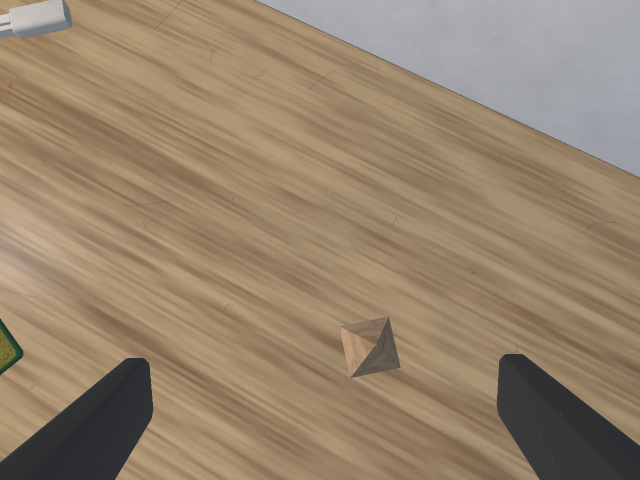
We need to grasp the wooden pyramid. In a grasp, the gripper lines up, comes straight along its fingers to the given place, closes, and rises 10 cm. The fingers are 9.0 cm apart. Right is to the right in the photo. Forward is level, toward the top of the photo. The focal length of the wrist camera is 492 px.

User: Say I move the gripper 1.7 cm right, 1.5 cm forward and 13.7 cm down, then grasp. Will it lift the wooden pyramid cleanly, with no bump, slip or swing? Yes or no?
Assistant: Yes

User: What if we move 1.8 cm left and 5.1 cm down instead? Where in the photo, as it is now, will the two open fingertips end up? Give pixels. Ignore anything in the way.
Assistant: [148, 380] and [398, 377]

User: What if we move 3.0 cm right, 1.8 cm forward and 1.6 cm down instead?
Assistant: [274, 322] and [574, 319]

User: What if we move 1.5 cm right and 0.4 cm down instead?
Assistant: [213, 386] and [549, 382]
